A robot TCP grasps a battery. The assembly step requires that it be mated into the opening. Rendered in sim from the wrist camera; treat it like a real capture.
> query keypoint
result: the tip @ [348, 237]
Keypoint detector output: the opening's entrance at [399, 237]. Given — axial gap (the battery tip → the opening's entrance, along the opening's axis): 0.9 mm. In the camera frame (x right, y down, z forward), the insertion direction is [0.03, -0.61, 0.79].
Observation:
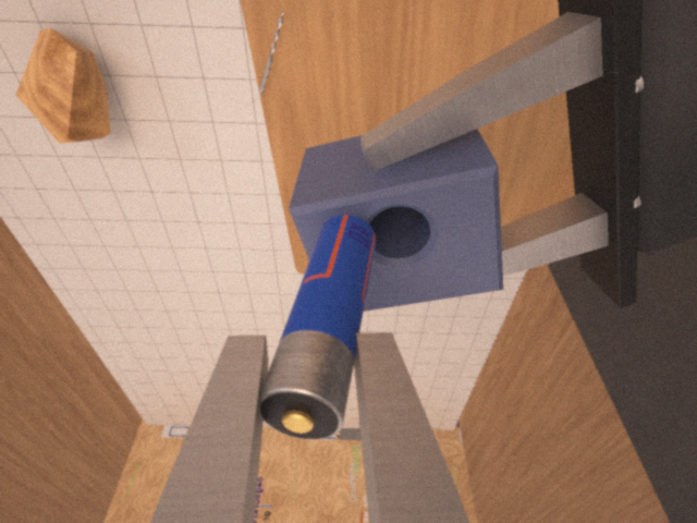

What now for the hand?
Swing the battery's tail end 7° to the right, pivoting on its tip. Move the battery 12.9 mm to the right and 0.8 mm away from the viewer. Then push it straight in.
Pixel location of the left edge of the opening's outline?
[367, 237]
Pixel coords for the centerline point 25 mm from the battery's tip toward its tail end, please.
[329, 307]
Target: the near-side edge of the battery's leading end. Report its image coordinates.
[346, 213]
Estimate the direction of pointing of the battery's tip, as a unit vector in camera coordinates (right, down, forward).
[0.15, -0.61, 0.78]
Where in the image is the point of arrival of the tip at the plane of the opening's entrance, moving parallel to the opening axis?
[348, 235]
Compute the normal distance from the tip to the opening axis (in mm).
12.9 mm
